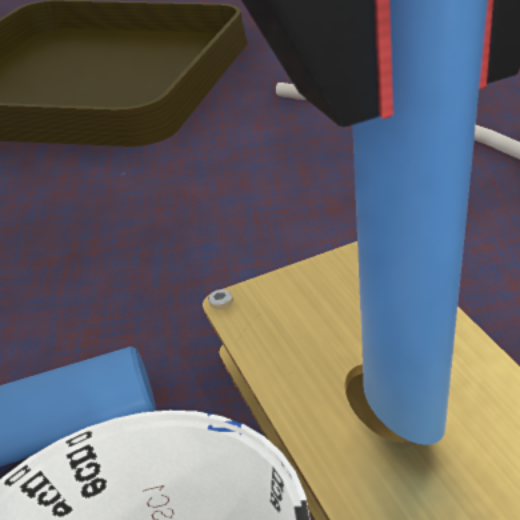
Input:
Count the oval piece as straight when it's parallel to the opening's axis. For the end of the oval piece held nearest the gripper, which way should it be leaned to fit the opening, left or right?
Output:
left

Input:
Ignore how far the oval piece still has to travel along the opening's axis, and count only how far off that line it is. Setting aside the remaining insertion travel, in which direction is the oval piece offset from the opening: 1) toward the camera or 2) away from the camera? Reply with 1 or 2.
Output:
1

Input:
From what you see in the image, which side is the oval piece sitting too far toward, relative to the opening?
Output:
The right

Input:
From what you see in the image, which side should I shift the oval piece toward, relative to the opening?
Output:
The left

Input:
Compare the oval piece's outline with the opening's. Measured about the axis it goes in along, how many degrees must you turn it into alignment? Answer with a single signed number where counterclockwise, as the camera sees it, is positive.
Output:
-2 degrees

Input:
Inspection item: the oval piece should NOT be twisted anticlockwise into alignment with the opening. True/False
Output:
True
